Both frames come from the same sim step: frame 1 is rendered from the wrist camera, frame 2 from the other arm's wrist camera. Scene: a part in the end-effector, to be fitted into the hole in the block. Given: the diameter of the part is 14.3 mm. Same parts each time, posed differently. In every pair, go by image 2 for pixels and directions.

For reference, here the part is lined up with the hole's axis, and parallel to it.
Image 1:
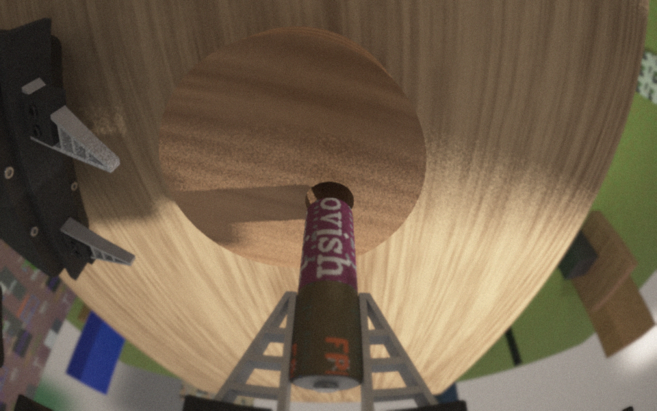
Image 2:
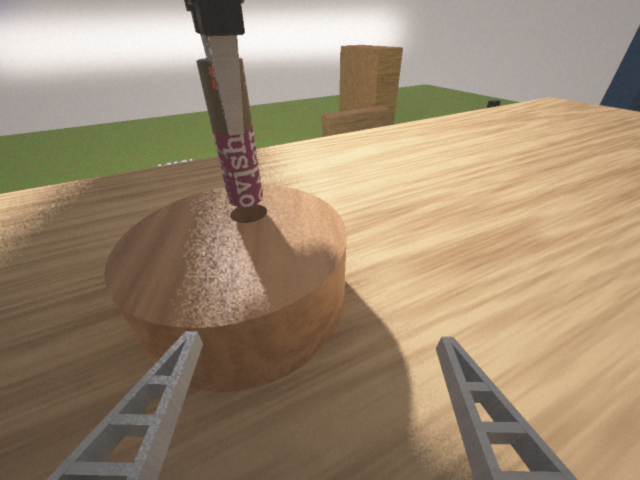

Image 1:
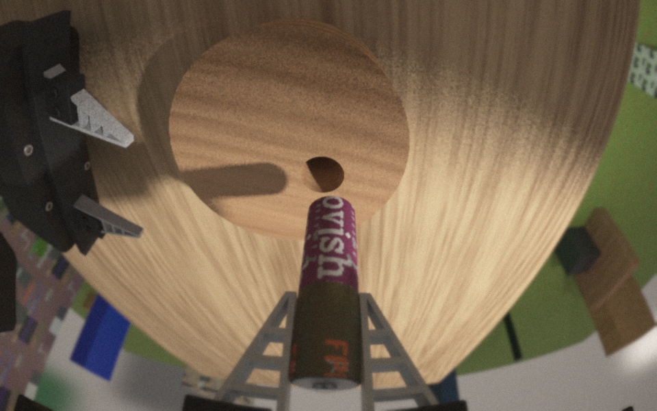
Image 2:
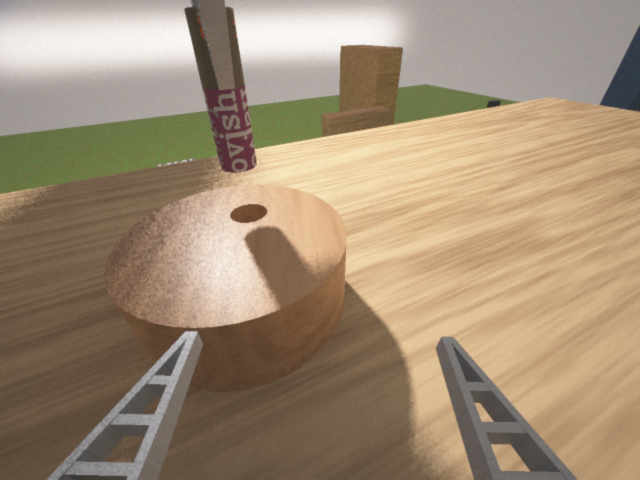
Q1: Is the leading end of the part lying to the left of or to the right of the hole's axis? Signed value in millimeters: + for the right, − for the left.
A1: 0

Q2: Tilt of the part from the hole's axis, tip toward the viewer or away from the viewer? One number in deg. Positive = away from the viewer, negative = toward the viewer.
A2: -0.4
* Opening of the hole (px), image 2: (248, 212)

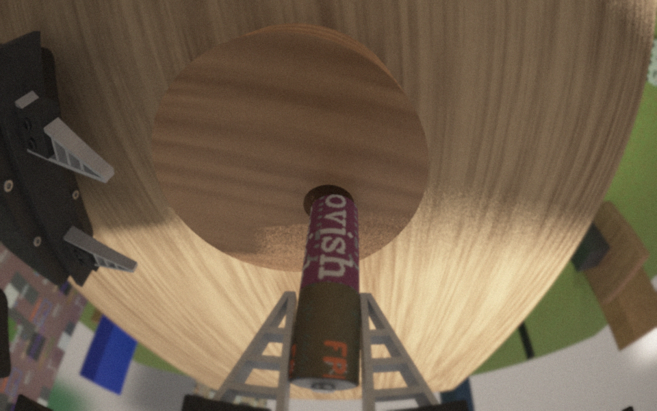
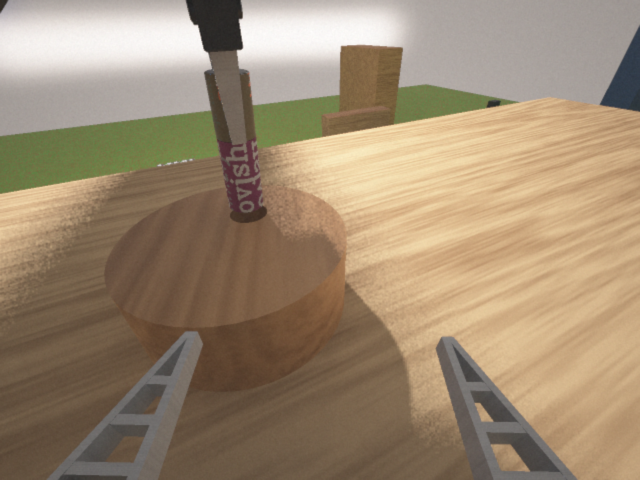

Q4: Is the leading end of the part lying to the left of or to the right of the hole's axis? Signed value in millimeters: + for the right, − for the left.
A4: 0

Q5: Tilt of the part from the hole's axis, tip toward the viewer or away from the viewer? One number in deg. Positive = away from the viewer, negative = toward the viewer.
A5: 1.4
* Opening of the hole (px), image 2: (248, 212)

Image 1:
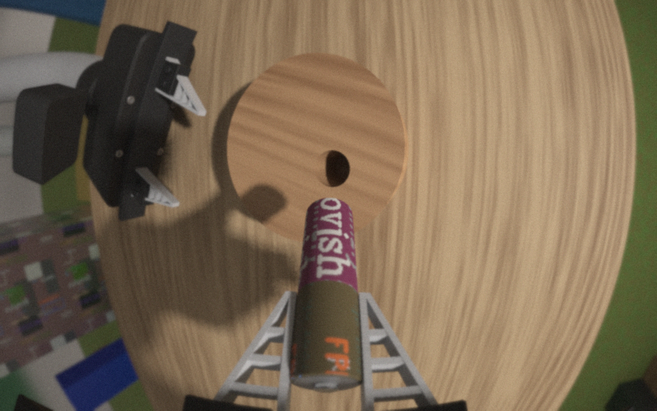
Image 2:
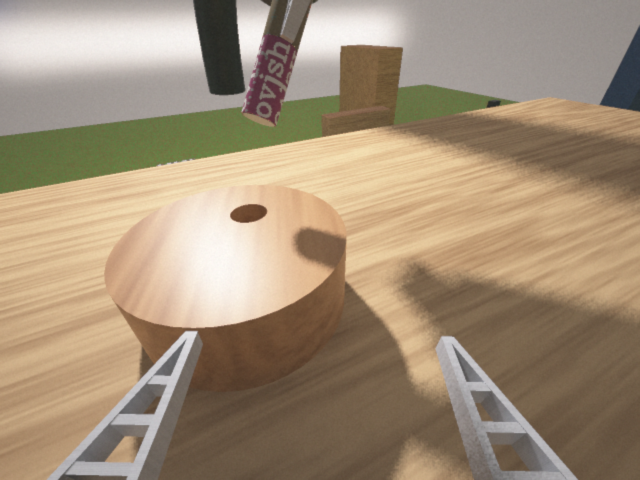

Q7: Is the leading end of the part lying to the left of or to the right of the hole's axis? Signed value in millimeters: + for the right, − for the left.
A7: 10

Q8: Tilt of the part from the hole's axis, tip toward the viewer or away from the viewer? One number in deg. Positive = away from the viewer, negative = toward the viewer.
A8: -24.3
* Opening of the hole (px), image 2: (248, 212)

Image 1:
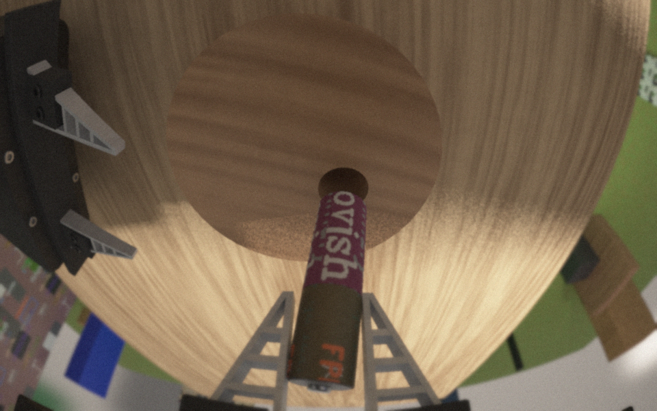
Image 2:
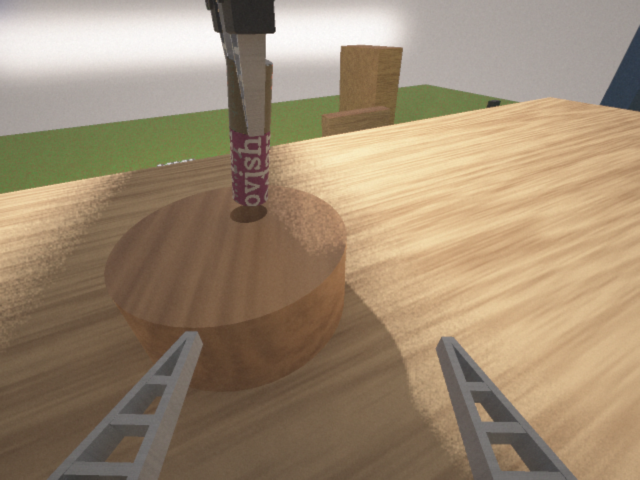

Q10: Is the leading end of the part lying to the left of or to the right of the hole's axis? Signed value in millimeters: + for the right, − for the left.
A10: 2

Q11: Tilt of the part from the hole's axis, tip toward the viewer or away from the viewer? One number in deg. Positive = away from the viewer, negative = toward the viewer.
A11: 5.2
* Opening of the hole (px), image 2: (248, 212)

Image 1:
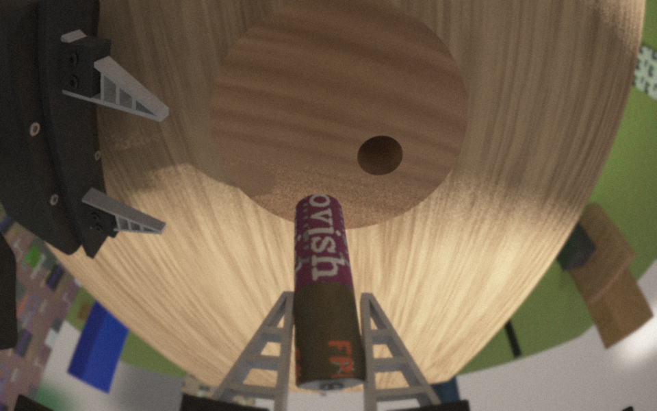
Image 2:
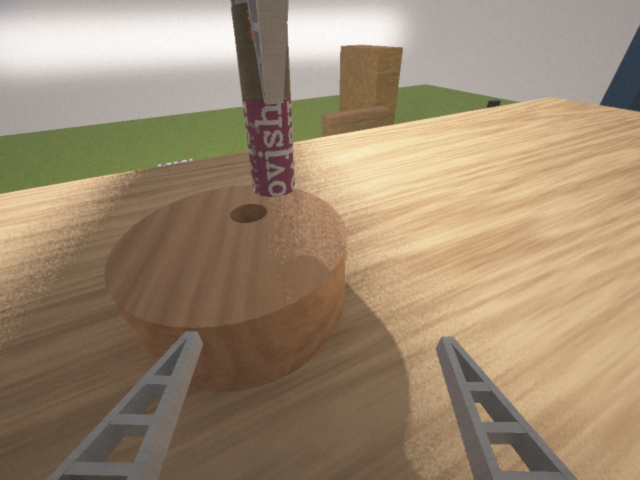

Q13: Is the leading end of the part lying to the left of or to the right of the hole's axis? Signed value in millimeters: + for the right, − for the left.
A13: 11

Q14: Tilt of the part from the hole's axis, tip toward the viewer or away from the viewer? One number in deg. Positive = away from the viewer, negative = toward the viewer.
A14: -4.4
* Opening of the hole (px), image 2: (248, 212)
